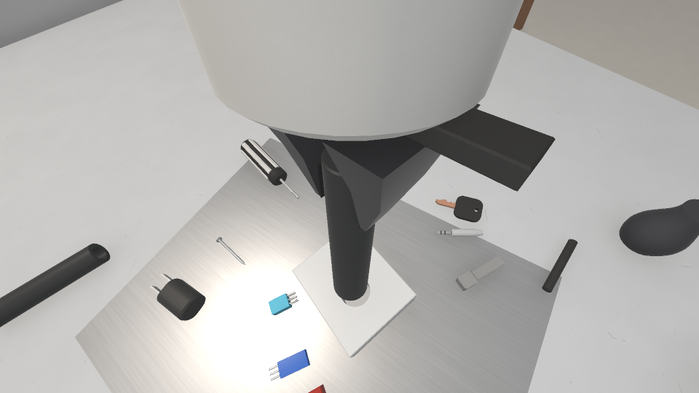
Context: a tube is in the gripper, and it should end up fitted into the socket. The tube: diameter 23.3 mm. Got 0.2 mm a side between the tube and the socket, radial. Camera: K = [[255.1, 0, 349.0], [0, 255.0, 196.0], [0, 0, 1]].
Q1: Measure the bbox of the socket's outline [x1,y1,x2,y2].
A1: [339, 274, 370, 306]
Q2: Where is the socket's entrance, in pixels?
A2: x=354, y=290
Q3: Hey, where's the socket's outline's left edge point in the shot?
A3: x=339, y=290
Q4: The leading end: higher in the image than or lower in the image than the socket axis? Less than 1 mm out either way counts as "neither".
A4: neither
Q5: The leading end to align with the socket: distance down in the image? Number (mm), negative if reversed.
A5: -0.2
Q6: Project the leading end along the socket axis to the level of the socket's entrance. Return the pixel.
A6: x=354, y=290
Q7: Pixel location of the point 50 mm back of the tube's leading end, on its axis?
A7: x=351, y=243
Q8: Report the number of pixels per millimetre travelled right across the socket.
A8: 1.3
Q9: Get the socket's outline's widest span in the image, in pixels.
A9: 32 px
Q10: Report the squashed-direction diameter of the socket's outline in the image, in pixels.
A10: 30 px
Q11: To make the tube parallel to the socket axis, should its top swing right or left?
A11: left
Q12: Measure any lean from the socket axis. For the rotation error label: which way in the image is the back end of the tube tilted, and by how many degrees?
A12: Right, 8°
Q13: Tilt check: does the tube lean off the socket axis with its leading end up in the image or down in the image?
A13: down
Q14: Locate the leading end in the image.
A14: x=350, y=283
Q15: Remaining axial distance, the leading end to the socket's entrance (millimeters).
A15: Can't tell exactly when looking along the axis: roughly 19 to 42 mm. A side view would settle it.
